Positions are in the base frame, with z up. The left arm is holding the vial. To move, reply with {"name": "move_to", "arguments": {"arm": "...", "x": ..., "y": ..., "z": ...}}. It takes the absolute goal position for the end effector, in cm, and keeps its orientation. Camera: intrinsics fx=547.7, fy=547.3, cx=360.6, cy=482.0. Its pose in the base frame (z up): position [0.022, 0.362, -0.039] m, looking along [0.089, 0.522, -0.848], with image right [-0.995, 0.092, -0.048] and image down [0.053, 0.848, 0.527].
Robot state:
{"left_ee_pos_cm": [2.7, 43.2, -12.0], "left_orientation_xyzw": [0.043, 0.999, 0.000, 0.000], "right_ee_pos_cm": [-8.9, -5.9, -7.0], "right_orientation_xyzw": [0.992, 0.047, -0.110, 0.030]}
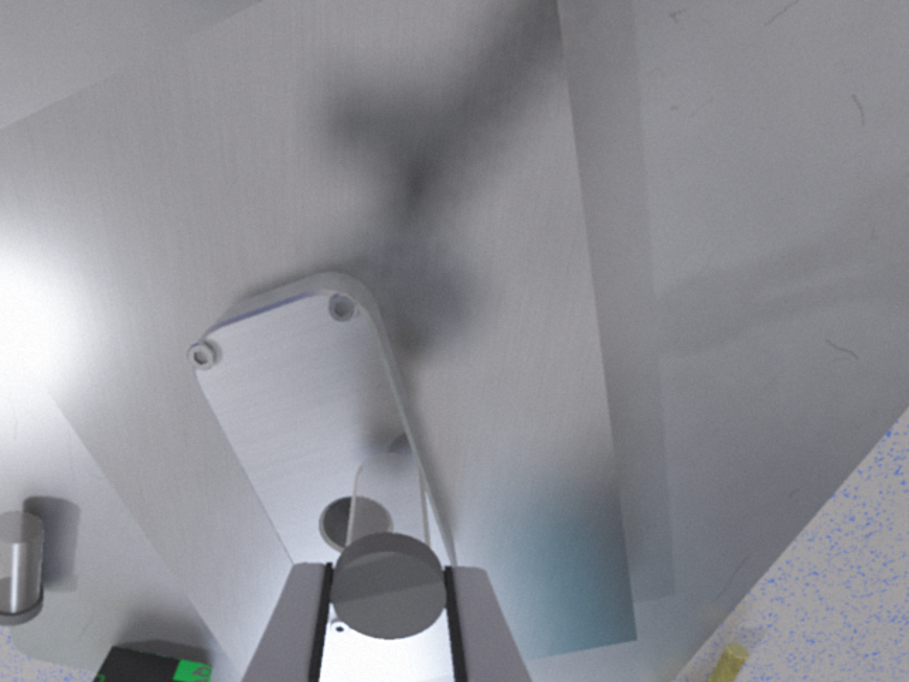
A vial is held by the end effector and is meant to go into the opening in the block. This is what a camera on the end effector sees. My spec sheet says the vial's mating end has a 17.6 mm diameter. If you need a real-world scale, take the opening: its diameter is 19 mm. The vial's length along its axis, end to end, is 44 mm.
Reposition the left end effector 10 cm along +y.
{"name": "move_to", "arguments": {"arm": "left", "x": 2.7, "y": 53.2, "z": -12.0}}

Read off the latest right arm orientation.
[0.992, 0.047, -0.110, 0.030]
